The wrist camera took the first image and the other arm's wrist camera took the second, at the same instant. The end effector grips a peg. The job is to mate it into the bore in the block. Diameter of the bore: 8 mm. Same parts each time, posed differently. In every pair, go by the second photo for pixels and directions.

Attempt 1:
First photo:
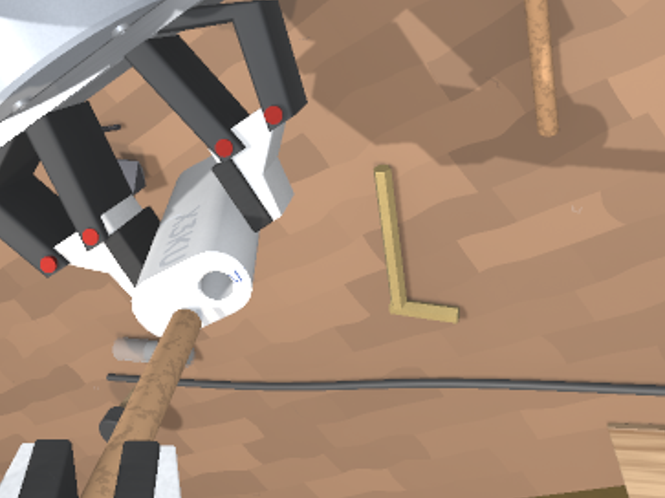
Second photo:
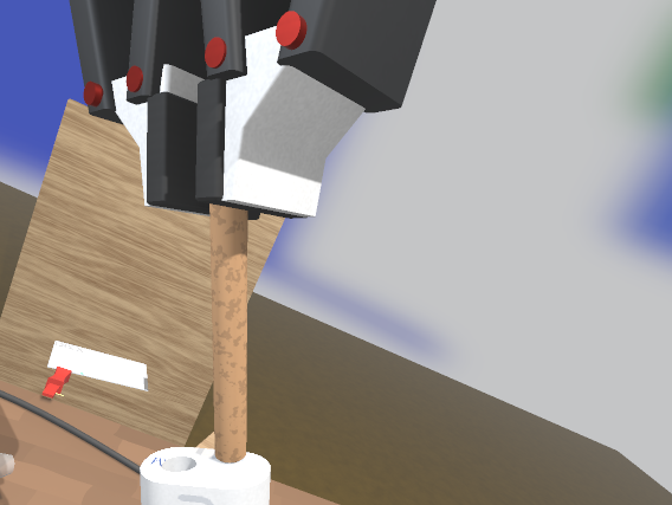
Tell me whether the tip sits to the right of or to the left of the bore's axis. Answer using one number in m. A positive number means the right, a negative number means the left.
0.0122

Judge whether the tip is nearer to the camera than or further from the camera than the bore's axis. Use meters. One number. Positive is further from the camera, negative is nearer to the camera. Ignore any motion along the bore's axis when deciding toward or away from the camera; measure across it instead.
0.0012
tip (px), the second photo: (230, 455)
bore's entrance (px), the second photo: (179, 462)

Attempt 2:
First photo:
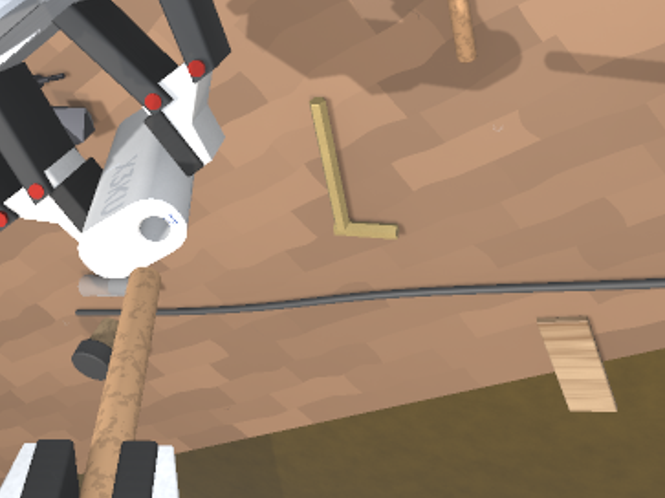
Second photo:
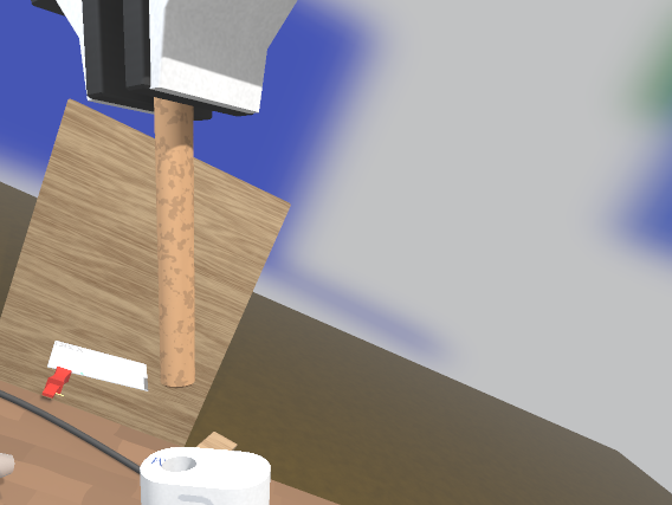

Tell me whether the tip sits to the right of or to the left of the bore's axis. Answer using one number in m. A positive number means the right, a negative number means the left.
0.0000

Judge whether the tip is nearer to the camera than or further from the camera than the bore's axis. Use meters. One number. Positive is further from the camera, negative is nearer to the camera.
0.0000
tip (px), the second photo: (177, 383)
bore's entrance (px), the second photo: (179, 462)

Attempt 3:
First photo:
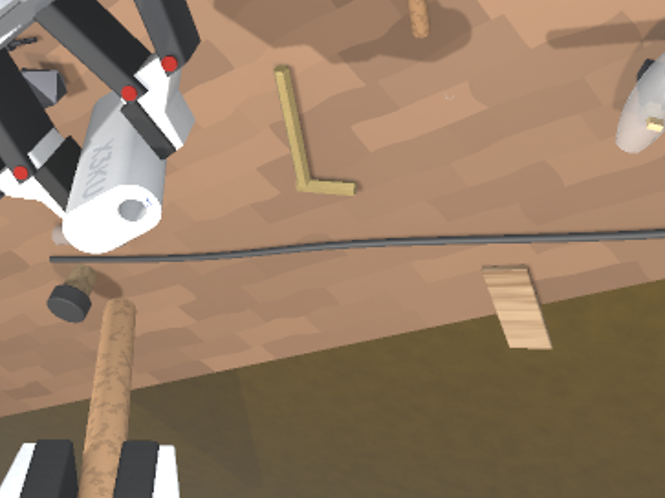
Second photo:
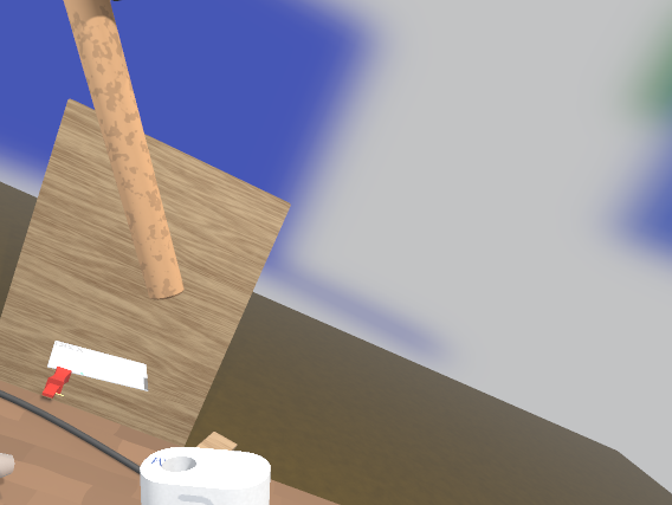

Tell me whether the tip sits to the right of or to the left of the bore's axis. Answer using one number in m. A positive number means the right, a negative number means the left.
-0.0020

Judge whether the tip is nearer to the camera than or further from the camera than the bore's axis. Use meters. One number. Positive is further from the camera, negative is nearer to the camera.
-0.0004
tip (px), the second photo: (167, 294)
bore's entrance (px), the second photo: (179, 462)
